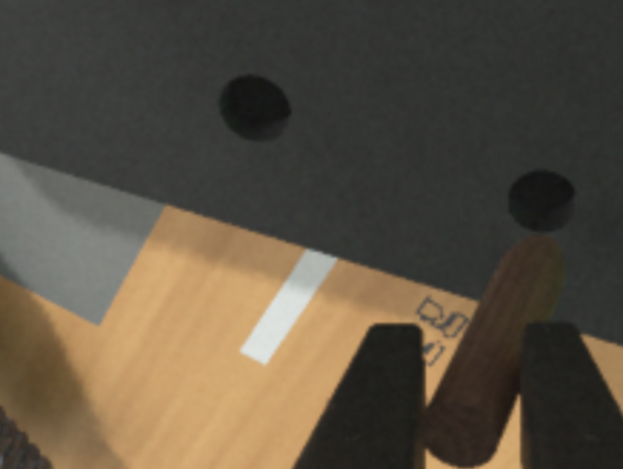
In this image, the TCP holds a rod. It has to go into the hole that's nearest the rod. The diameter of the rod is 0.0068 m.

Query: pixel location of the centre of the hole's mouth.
(542, 201)

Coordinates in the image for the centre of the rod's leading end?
(540, 254)

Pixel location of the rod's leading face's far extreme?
(539, 273)

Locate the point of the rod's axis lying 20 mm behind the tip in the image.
(493, 357)

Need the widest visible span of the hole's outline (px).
71

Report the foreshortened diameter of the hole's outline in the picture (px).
62

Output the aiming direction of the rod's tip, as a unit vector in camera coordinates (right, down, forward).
[0.26, -0.56, 0.78]

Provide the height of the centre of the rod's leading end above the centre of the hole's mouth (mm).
7

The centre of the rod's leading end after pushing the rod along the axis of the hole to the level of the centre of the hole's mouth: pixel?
(543, 220)

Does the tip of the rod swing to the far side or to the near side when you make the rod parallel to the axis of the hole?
near side

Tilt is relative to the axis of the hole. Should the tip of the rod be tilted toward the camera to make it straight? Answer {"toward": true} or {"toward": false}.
{"toward": true}

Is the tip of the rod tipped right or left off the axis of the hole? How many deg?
10 degrees right

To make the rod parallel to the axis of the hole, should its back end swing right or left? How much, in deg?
10 degrees right

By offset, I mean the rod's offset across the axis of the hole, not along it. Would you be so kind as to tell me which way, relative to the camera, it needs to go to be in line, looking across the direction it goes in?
Toward the camera
